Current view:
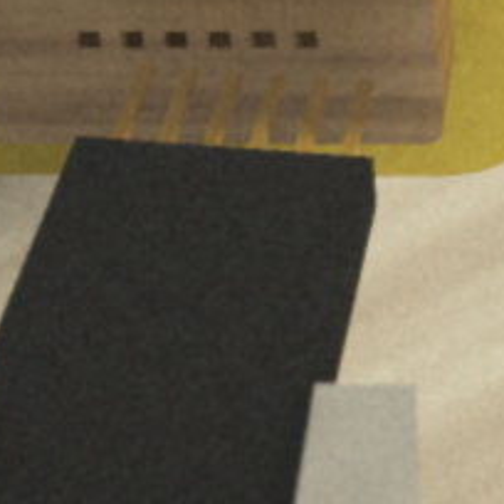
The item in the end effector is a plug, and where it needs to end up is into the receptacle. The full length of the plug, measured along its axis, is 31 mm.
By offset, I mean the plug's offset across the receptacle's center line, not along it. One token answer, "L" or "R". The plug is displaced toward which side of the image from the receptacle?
R
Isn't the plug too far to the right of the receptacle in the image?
Yes
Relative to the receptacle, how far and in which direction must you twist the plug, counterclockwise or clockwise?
Twist it 2° counterclockwise.
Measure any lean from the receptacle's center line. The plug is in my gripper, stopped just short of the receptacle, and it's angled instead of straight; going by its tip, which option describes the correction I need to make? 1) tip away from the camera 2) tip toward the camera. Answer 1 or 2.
1
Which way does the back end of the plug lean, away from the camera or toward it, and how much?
Away from the camera, 6 degrees.
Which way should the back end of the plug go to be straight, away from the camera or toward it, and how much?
Toward the camera, 6 degrees.
